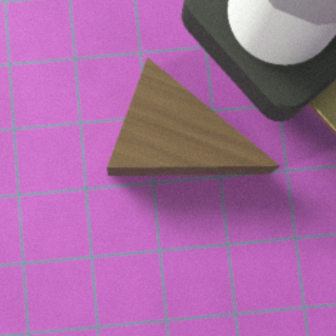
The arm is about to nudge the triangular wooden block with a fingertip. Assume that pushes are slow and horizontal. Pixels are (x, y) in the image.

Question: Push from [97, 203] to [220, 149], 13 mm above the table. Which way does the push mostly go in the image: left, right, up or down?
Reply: right

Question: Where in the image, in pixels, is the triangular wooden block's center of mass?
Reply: [176, 135]

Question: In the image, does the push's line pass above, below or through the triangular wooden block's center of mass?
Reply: Below it

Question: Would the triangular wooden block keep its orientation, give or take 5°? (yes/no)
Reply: no
